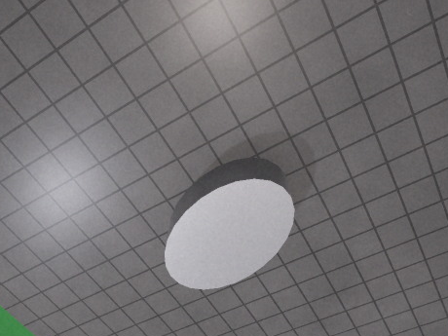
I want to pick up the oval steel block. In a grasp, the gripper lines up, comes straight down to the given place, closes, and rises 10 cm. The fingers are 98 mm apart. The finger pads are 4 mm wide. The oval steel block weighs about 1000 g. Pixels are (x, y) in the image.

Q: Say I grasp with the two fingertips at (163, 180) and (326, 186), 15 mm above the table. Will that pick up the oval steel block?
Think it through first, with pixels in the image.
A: Way in: clear.
The fingers overlap it by 12 mm from their tips.
They meet a corner or a slope.
That's too steep for friction to hold.
Answer: No
